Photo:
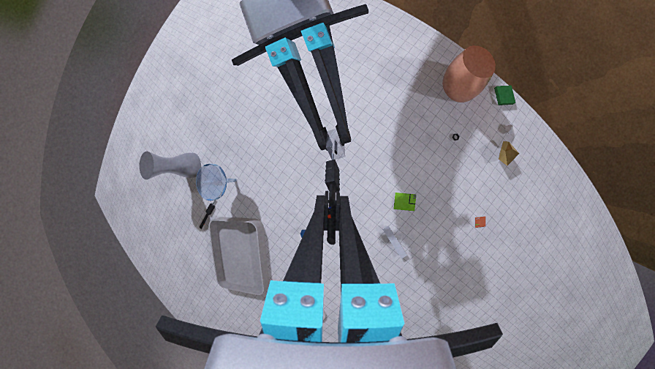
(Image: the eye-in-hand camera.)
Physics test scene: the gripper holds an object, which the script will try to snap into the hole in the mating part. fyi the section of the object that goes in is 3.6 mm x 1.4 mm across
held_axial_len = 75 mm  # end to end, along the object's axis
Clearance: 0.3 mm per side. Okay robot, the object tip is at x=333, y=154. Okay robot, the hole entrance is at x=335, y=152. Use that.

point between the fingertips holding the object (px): x=331, y=203
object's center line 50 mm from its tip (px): x=332, y=205
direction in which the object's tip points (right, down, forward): [0.03, -0.69, 0.72]
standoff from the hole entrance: 2.5 mm
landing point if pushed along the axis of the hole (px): x=333, y=152
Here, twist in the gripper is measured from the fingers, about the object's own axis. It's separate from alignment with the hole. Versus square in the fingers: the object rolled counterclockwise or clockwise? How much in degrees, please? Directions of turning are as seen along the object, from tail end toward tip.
Hard to tell from this view: somewhere between 1° clockwise and 58° counterclockwise. A closer look or another angle would help.
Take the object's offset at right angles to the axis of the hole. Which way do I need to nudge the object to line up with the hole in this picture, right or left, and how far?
Right, 2.1 mm
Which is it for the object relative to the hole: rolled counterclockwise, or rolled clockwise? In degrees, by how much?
Unclear from this view: probably between 17° clockwise and 42° counterclockwise. I'd look again from closer, or from another side.
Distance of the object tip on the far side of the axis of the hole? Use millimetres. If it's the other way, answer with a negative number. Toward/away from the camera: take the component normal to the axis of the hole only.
+0.2
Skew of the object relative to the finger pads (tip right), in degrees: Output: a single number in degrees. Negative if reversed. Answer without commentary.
0
